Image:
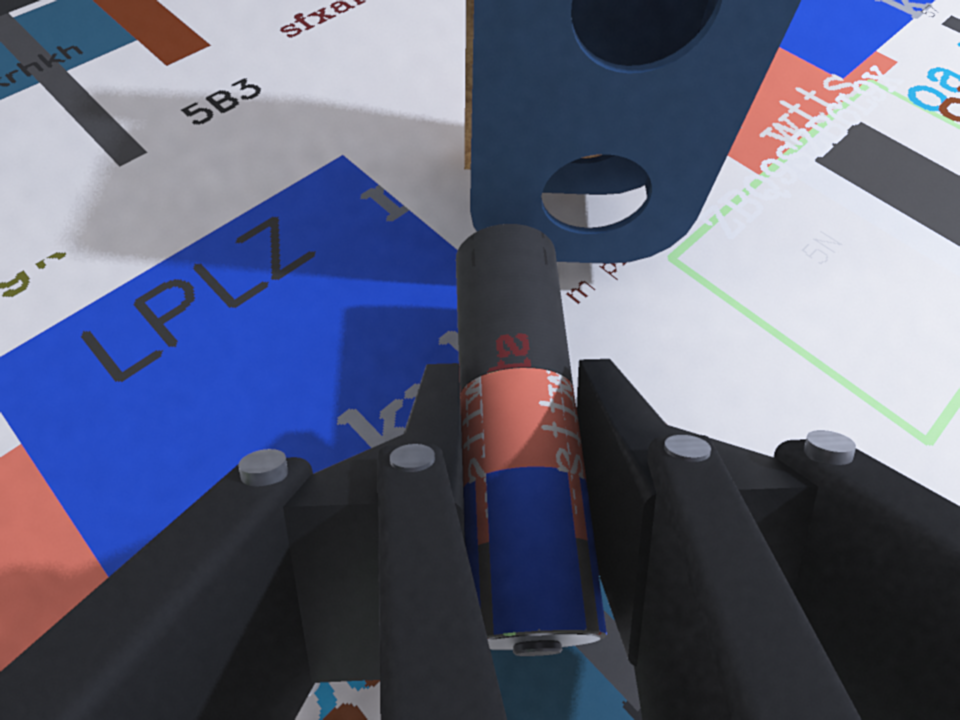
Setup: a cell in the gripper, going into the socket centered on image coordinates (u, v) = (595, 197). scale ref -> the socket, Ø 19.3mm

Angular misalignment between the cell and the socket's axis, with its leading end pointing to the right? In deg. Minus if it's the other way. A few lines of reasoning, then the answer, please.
Leading end at (505, 256)
50 mm back along its center line: (527, 528)
If it were straight, that would be at (503, 528)
The difference has a component of 23.9 px to the right
At about 6.97 px/mm, that's 23.9 / 6.97 = 3.4 mm
Its rear end leans asin(3.4 / 50) = 4° that way, so its leading end points to the left
Answer: -4
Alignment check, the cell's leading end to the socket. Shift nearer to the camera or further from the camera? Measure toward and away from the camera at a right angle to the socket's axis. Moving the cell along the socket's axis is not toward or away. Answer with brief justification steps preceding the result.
Leading end at (505, 256), socket at (595, 197)
Gap along the axis ≈ 6.7 mm
Pushed straight in, it lands at (505, 229)
Its miss has a component of 25.6 px further from the camera
Scale that way ≈ 3.84 px/mm
Offset = 25.6 / 3.84 = 6.7 mm
Answer: Nearer
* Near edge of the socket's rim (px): (598, 154)
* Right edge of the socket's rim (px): (651, 193)
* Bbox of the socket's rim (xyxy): [541, 154, 651, 234]
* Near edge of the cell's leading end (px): (500, 222)
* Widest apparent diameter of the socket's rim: 111 px
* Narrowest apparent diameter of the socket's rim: 78 px
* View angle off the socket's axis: 46 degrees
